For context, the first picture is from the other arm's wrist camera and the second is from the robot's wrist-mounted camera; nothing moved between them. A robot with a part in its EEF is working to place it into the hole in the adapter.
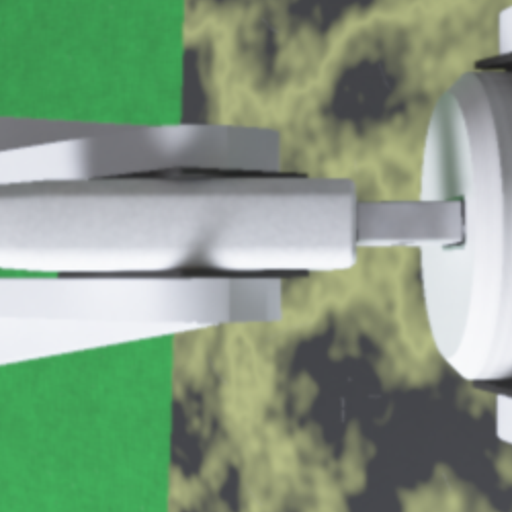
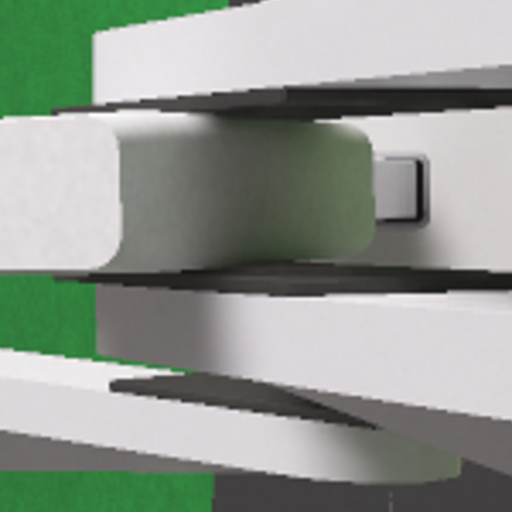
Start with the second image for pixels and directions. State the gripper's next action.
It's lined up and straight, so guide it straight in.
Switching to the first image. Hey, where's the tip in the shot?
[452, 224]
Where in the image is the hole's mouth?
[453, 224]
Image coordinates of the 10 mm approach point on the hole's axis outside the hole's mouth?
[367, 224]
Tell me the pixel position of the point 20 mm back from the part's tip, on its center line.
[279, 225]
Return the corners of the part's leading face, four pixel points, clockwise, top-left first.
[441, 208], [463, 200], [464, 241], [442, 245]
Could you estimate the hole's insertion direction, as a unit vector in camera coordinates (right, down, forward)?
[1.00, -0.01, 0.03]
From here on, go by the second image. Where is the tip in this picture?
[341, 191]
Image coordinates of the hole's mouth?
[344, 191]
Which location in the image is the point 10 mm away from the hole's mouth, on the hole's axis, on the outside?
[295, 191]
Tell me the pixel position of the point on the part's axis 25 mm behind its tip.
[210, 192]
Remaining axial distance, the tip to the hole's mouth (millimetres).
0.2 mm
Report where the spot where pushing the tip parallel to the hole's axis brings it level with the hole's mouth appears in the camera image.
[342, 191]
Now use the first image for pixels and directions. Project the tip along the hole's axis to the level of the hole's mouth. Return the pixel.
[453, 224]
